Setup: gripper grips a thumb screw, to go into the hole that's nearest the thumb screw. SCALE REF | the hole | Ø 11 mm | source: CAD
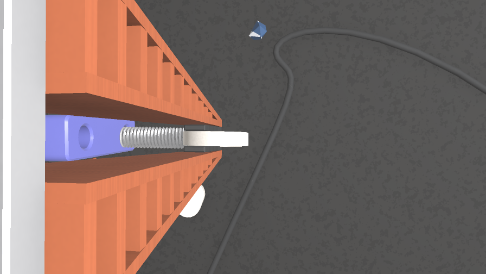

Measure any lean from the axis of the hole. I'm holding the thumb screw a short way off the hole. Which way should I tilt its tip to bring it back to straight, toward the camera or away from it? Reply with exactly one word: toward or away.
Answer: away
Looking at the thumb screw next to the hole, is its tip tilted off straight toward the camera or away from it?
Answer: Its tip is tilted off toward the camera.
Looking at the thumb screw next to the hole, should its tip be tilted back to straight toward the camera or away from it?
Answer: Its tip should be tilted back away from the camera.
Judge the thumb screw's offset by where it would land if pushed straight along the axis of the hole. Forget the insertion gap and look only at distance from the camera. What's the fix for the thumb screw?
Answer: Move it away from the camera.
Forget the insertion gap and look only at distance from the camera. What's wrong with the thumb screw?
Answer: Too close to the camera.
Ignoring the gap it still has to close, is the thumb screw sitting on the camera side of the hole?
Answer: Yes
